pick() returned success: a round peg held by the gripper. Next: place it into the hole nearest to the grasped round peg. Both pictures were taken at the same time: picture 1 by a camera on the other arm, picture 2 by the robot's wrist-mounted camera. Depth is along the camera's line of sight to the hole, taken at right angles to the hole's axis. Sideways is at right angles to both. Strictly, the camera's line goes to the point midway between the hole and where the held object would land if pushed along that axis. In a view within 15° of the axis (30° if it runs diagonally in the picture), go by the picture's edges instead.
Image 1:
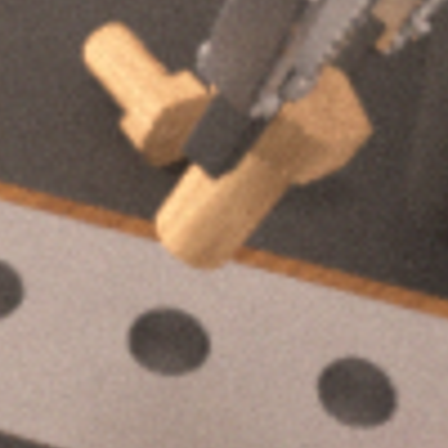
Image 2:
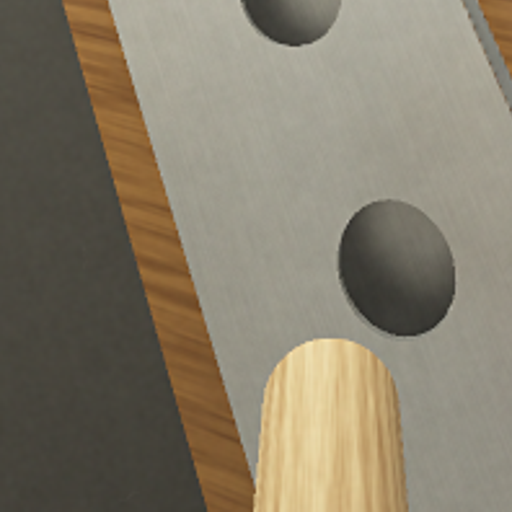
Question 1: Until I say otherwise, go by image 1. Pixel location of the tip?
(193, 237)

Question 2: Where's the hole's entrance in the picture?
(169, 340)

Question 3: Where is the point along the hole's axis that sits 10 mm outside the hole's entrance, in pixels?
(173, 319)

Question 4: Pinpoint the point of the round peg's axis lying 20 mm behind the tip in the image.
(234, 183)

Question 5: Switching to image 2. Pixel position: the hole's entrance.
(395, 269)

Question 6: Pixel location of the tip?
(331, 408)

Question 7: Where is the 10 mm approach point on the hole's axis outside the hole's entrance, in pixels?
(383, 293)

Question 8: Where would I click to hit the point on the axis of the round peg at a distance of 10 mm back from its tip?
(331, 472)

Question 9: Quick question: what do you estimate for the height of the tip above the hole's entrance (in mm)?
44.1 mm

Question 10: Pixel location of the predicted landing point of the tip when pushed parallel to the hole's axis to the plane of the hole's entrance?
(395, 273)

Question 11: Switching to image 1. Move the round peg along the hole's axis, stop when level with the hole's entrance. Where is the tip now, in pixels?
(171, 342)

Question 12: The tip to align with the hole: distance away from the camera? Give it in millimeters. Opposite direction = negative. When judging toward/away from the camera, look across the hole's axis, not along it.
+0.3

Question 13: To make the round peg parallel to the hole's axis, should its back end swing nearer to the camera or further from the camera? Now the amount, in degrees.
nearer, 8°

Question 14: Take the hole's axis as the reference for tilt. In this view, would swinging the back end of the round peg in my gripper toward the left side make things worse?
No

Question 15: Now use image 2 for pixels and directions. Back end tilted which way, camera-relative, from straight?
Away from the camera.

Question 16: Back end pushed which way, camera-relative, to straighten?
Toward the camera.
